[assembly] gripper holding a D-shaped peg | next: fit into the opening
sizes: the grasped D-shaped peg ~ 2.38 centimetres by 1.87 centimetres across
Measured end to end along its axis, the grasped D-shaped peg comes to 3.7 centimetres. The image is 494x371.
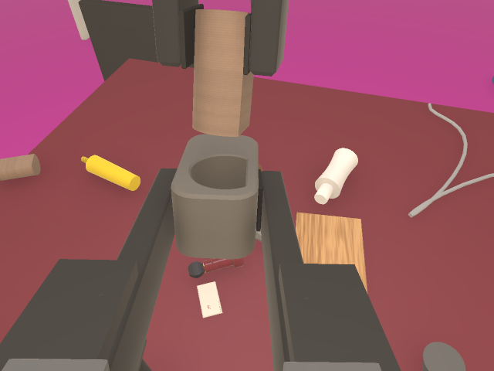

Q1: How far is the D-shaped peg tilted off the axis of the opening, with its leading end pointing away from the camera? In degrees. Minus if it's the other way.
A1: -9
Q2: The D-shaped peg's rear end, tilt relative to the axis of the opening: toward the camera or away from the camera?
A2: away
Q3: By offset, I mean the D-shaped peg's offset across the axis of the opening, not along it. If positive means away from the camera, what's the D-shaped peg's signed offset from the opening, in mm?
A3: +9 mm
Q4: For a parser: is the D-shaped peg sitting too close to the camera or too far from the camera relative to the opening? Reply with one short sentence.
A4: It is too far from the camera.
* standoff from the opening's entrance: 12 mm
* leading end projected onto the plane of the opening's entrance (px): (225, 159)
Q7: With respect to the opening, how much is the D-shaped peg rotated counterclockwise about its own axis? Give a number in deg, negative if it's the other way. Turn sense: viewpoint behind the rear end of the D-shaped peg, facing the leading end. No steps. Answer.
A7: -11
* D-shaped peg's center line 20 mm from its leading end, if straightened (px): (226, 71)
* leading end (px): (225, 128)
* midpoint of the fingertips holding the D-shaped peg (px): (222, 64)
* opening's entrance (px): (225, 170)
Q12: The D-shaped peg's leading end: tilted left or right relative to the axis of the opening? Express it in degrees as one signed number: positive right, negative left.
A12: -3
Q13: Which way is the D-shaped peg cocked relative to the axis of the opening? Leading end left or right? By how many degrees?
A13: 3° left
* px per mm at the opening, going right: 2.8
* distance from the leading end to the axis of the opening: 9 mm
